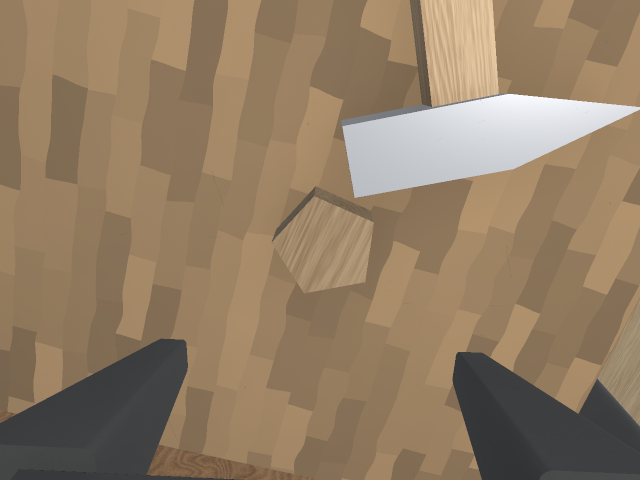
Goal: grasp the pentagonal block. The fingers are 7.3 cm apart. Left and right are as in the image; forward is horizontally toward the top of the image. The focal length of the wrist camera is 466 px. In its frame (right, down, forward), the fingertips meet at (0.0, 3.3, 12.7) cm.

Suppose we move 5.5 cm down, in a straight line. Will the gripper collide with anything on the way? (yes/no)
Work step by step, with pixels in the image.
Path of the gripper's tip: (320, 360) to (323, 279)
Height above the table: 12.3 cm to 6.8 cm
Nothing is in the way.
Answer: no

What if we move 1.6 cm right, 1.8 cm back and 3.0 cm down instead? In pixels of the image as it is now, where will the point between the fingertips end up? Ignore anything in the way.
(368, 355)

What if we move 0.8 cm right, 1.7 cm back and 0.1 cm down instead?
(347, 408)
